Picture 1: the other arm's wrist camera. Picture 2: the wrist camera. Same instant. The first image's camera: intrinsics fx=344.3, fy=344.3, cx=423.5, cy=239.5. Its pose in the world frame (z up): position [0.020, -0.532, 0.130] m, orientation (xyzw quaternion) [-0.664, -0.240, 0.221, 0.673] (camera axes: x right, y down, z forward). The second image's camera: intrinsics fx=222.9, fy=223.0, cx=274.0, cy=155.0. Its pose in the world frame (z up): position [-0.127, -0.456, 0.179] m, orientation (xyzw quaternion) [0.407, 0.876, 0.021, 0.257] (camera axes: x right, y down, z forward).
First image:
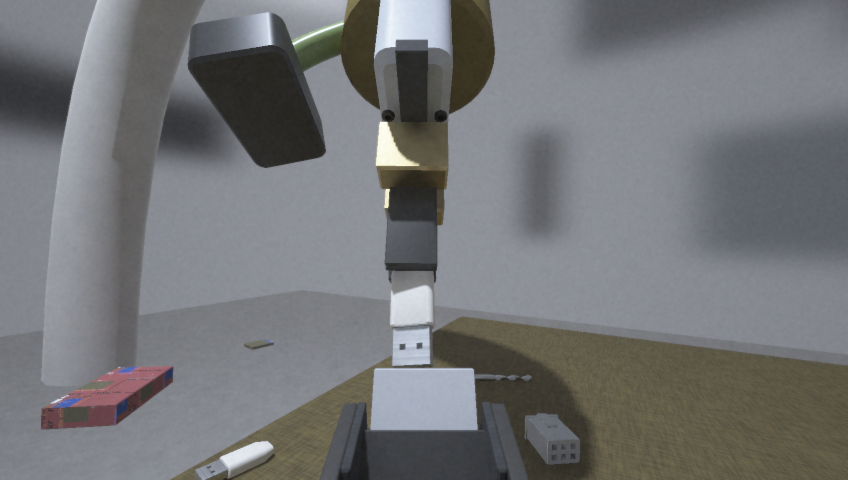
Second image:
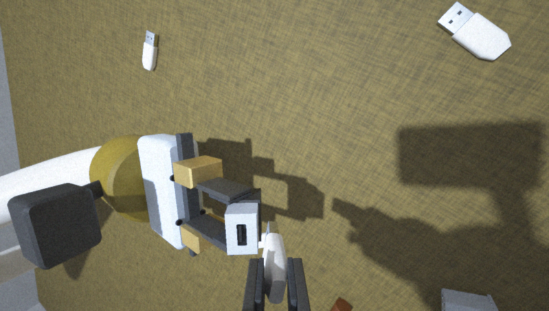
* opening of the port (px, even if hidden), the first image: (424, 372)
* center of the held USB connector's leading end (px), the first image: (412, 367)
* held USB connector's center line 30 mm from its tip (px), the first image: (412, 276)
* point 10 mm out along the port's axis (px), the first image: (424, 333)
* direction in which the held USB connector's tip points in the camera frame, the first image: [0.01, 0.86, -0.51]
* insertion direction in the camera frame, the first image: [0.00, 0.88, -0.47]
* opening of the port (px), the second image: (241, 235)
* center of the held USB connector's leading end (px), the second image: (270, 231)
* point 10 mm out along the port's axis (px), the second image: (239, 247)
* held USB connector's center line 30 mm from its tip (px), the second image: (275, 276)
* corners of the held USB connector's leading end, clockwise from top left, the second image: (268, 220), (277, 221), (272, 242), (264, 241)
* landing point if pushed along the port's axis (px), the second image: (270, 228)
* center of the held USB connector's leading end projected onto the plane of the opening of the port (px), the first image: (412, 378)

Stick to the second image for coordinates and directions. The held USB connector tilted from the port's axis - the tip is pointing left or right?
left

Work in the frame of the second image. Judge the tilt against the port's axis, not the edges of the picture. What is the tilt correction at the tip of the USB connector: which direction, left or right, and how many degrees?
Right, 2°

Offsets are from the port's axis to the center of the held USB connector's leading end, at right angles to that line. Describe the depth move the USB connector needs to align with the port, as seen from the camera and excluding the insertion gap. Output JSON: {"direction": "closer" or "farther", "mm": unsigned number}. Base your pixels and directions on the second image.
{"direction": "farther", "mm": 4.9}

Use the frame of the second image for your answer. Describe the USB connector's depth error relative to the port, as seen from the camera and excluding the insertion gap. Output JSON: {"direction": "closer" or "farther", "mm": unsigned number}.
{"direction": "closer", "mm": 4.9}

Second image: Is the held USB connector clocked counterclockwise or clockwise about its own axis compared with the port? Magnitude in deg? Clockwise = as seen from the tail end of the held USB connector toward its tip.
clockwise, 11°

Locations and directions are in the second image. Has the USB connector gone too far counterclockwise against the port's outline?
No

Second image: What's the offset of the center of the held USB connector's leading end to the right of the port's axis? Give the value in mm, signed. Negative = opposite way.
14.6

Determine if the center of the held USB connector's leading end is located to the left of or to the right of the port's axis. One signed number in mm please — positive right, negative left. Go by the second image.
14.6

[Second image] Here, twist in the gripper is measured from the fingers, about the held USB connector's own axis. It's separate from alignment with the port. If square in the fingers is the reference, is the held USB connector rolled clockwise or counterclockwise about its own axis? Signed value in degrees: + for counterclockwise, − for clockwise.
-11

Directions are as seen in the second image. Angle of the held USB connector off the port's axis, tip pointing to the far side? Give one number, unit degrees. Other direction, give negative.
1

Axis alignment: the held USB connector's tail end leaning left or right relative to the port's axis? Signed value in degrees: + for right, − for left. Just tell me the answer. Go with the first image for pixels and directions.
-1
